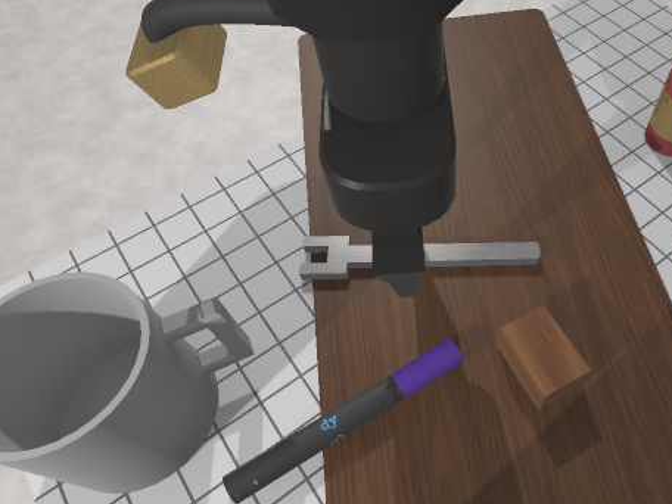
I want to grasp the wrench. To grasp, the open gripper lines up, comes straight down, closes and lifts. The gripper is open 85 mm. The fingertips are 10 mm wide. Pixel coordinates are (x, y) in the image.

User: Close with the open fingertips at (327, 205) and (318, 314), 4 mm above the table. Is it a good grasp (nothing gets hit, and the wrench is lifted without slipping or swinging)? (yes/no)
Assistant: yes
